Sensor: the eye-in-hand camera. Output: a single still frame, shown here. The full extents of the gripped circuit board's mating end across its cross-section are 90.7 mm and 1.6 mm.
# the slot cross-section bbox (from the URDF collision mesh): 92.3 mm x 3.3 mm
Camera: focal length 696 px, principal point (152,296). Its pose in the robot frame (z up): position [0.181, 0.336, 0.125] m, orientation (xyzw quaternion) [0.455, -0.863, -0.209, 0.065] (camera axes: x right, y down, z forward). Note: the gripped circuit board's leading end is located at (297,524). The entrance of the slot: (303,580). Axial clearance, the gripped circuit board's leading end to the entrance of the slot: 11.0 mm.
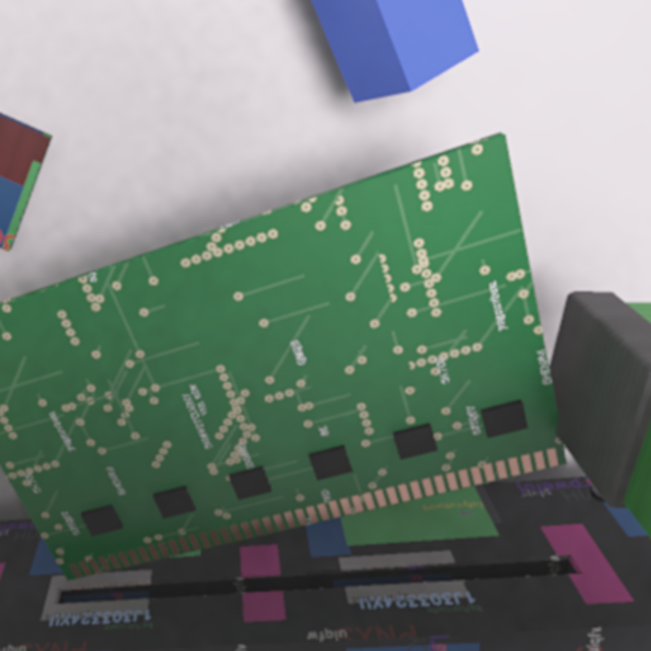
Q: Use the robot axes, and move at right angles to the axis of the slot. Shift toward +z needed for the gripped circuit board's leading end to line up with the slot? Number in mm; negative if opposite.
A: +2.4
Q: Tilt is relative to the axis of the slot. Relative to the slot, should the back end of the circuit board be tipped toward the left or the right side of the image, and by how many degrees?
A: Toward the right side, 12 degrees
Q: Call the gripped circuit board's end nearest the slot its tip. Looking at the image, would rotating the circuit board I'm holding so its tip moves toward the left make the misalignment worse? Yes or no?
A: No
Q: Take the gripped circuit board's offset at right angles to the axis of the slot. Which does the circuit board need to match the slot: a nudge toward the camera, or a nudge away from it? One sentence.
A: It needs a nudge toward the camera.
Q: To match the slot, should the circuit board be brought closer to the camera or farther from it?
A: Closer
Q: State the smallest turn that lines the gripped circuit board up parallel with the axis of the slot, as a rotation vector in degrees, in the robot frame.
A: [0, 0, -12]
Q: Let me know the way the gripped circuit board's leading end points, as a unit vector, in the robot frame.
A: [-0.97, 0.24, -0.01]
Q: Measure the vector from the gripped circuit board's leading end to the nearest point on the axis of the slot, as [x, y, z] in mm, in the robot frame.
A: [0.0, 0.0, 2.4]
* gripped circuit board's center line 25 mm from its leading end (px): (253,414)
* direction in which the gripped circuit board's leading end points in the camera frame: [0.37, 0.85, 0.37]
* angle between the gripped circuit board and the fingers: 90°
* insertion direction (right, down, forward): [0.16, 0.90, 0.40]
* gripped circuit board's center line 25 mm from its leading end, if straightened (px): (284,407)
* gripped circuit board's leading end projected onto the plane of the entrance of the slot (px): (301,570)
